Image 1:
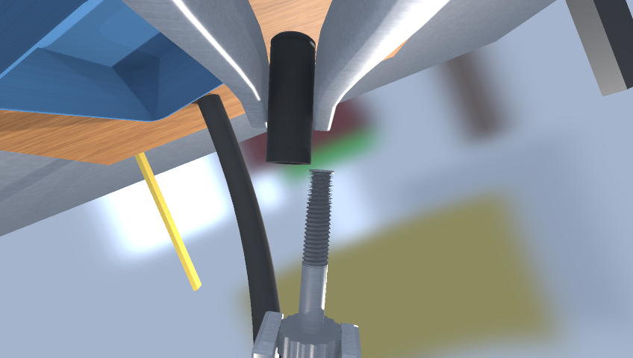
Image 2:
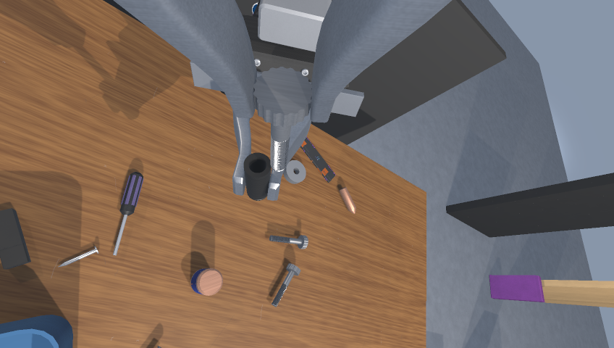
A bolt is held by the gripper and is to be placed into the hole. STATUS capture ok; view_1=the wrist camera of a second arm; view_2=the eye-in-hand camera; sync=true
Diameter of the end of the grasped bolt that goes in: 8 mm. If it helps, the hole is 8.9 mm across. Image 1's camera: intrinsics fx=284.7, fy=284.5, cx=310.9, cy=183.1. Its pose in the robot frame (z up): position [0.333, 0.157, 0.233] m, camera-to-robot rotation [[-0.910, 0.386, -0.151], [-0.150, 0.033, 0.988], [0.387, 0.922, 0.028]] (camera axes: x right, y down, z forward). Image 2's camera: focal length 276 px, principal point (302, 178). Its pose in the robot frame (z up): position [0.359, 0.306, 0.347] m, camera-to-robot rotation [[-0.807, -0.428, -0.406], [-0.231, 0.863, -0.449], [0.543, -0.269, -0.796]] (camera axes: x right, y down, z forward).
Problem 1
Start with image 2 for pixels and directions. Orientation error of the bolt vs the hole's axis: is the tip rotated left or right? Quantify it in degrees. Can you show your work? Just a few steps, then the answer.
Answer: Tip at (278, 164)
50 mm back along its center line: (282, 98)
If it were straight, that would be at (287, 99)
The difference has a component of 4.8 px left
At about 3.02 px/mm, that's 4.8 / 3.02 = 1.6 mm
Its tail end leans asin(1.6 / 50) = 2° that way, so its tip points right
So: 2° right
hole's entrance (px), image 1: (288, 163)
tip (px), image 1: (321, 170)
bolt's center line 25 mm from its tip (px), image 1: (315, 252)
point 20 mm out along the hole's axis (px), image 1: (285, 228)
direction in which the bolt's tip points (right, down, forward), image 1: [0.07, -1.00, -0.01]
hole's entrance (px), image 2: (257, 164)
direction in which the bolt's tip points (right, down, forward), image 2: [-0.11, 0.39, 0.91]
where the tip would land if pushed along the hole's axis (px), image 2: (278, 166)
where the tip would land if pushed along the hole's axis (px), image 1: (321, 164)
